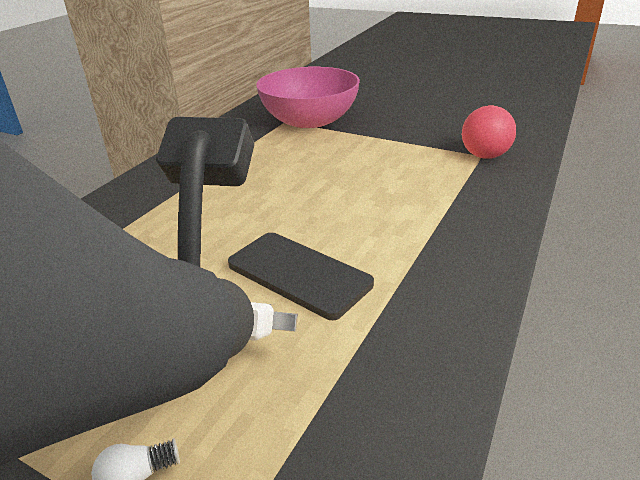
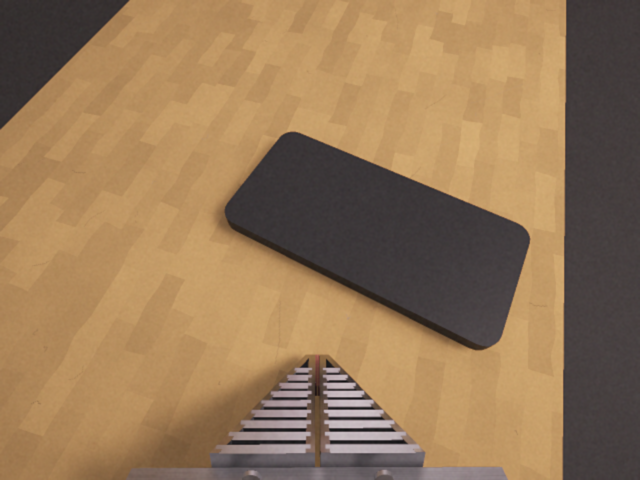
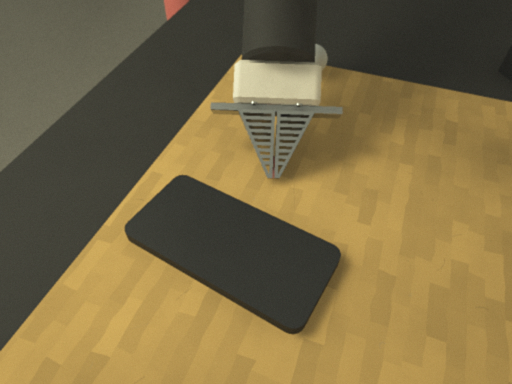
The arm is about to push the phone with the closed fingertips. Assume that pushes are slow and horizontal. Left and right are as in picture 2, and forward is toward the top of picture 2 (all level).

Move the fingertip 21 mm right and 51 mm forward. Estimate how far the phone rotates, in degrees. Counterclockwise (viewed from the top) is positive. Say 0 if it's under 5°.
0

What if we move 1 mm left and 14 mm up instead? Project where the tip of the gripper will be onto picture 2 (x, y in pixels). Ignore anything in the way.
[313, 351]

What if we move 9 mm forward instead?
[317, 336]
